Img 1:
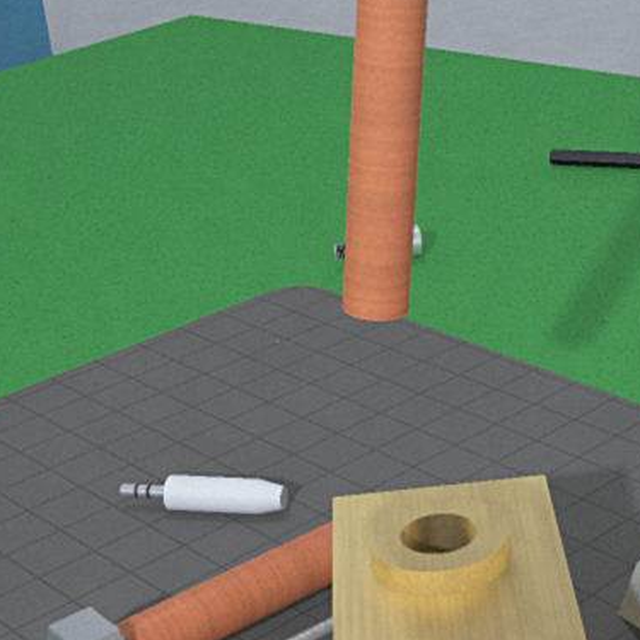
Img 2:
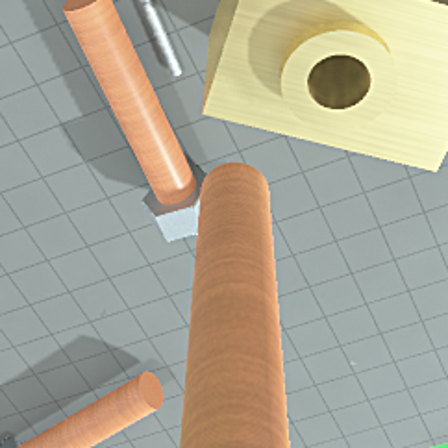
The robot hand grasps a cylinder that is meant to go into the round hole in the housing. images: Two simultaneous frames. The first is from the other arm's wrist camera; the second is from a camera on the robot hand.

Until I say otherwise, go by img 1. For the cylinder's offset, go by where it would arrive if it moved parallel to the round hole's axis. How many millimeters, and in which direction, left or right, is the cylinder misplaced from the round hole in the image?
8.3 mm, left
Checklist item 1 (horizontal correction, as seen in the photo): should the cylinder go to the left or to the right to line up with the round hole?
Right
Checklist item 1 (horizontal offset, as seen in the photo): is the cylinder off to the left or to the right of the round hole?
Left
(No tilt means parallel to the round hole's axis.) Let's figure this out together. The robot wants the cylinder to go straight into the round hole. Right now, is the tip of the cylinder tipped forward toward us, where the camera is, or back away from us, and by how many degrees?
Forward toward us, 2 degrees.
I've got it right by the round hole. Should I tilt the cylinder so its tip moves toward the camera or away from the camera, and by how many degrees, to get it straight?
Tip away from the camera, 2°
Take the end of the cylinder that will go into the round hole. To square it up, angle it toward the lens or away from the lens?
Away from the lens
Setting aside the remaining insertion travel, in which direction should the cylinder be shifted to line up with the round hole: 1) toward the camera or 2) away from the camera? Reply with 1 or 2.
1
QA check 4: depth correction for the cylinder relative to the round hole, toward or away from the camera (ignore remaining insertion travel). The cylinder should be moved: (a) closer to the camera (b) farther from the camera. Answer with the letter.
a
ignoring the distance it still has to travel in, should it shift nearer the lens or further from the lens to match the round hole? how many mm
nearer the lens, 23.9 mm
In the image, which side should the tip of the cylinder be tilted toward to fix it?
Right
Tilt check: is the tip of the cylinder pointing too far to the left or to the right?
left
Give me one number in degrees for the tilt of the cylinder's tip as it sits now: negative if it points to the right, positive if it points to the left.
+8°
